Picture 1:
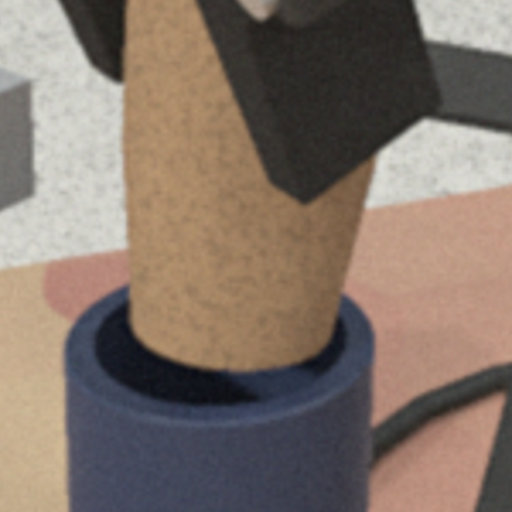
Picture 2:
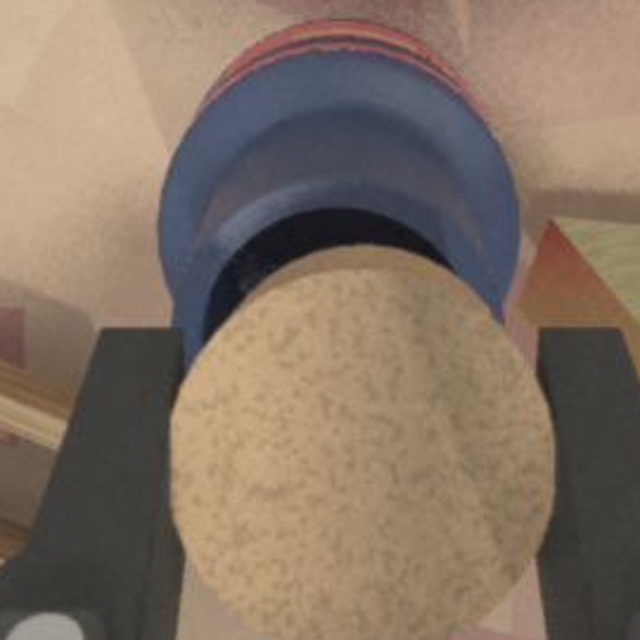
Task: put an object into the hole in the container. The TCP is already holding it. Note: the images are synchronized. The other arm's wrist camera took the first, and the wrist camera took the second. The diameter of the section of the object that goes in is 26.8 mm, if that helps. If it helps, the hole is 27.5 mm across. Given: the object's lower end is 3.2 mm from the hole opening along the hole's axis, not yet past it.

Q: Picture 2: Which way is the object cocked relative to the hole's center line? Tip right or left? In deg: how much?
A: 1° right

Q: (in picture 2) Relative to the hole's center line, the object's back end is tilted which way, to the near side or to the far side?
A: near side

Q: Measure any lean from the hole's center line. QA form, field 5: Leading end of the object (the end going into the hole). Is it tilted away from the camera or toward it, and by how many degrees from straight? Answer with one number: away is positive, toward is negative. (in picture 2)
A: 7°

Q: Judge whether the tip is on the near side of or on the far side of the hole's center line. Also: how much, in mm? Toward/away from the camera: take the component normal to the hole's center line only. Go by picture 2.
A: 0.5 mm to the far side

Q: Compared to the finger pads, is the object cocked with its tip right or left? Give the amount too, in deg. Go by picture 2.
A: 1° right
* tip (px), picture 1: (232, 324)
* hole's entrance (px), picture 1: (222, 337)
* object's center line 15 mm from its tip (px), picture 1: (245, 198)
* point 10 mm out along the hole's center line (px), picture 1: (222, 258)
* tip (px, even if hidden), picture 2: (365, 355)
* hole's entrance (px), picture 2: (337, 341)
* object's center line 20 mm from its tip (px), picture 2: (363, 400)
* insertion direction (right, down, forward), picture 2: [0.00, -0.11, 0.99]
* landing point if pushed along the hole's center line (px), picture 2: (364, 345)
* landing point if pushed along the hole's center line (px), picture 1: (232, 349)

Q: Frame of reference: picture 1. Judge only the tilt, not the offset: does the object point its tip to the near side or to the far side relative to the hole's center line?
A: near side

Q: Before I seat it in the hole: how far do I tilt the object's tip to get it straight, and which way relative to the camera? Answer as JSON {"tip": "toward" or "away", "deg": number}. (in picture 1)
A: {"tip": "away", "deg": 5}

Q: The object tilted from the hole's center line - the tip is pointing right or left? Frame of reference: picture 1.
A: left

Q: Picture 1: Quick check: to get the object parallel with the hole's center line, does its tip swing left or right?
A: right
